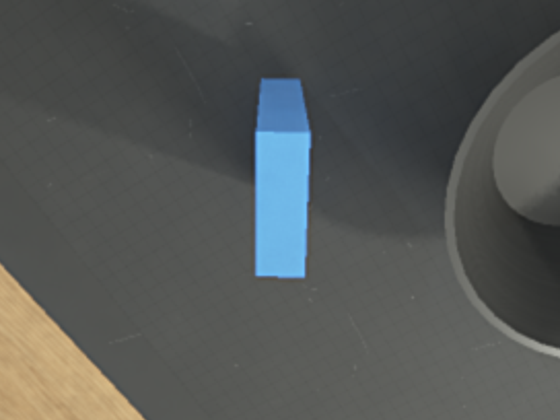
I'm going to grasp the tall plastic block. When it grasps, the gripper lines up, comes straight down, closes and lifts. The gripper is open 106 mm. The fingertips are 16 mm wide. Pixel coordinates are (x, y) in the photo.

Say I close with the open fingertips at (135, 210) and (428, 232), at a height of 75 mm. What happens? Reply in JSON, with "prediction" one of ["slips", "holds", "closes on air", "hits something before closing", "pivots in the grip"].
{"prediction": "holds"}
